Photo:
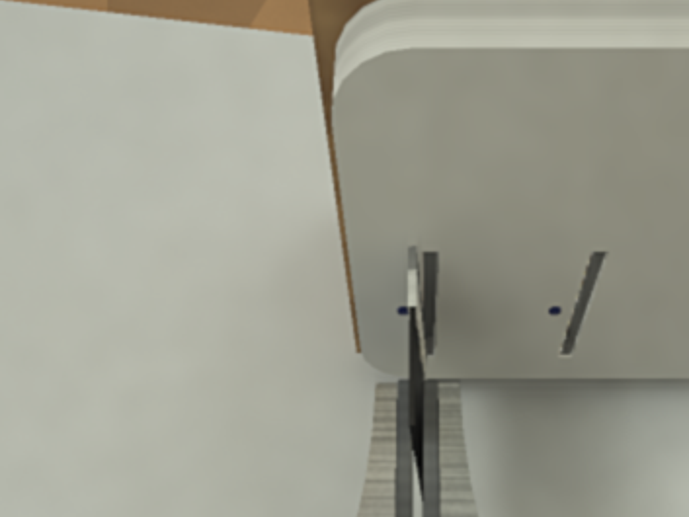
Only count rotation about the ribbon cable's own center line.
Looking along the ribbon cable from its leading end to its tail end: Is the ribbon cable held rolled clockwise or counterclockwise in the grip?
clockwise
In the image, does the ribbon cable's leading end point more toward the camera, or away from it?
away
